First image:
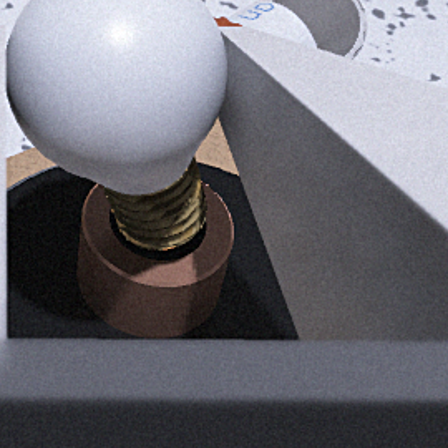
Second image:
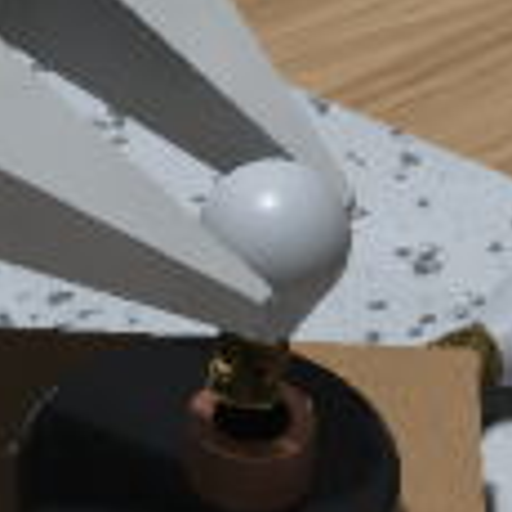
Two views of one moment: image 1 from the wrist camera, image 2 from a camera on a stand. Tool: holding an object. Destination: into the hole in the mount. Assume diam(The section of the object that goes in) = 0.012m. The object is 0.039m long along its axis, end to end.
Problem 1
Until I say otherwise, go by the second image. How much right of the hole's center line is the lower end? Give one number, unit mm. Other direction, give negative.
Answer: -1.7
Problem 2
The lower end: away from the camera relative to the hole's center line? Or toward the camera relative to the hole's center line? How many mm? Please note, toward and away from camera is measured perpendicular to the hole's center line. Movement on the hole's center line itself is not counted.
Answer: away, 1.0 mm
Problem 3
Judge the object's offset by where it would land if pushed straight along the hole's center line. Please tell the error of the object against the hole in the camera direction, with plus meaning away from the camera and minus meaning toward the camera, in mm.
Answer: +1.0 mm
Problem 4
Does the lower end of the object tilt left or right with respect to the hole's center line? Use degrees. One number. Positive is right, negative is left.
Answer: -7.2
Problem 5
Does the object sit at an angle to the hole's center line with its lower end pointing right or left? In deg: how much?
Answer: left, 7.2 degrees
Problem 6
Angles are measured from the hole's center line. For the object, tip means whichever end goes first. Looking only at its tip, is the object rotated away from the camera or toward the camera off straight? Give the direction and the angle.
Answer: Toward the camera, 16.6°
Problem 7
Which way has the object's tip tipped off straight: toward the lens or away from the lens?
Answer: Toward the lens, by 16.6°.
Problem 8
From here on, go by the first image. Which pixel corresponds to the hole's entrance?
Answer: [157, 220]
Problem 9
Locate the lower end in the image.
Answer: [162, 213]
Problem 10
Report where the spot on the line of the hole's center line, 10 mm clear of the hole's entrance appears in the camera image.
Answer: [166, 170]
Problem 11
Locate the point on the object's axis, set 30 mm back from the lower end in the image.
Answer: [107, 48]
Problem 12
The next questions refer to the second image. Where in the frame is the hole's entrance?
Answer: [252, 415]
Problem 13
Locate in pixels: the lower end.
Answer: [243, 392]
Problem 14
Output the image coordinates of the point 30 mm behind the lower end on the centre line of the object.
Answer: [277, 218]
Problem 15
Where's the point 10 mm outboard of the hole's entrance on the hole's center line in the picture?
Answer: [255, 368]
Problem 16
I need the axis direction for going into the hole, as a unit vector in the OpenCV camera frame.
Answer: [-0.03, 0.77, 0.64]
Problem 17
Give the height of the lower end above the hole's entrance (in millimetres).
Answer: 4.0 mm
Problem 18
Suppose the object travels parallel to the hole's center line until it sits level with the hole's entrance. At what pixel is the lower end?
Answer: [241, 411]
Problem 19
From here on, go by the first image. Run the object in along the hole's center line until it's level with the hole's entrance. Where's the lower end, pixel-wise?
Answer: [158, 232]
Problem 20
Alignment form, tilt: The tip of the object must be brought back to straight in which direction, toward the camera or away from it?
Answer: The tip must be brought back 5.6° toward the camera.
